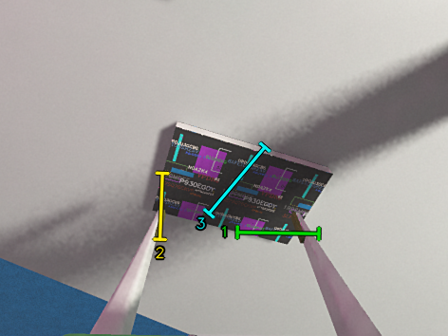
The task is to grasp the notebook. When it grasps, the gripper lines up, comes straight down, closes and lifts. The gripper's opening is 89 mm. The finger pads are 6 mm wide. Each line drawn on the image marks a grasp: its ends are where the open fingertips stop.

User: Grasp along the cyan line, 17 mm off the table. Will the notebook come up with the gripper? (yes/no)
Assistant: no
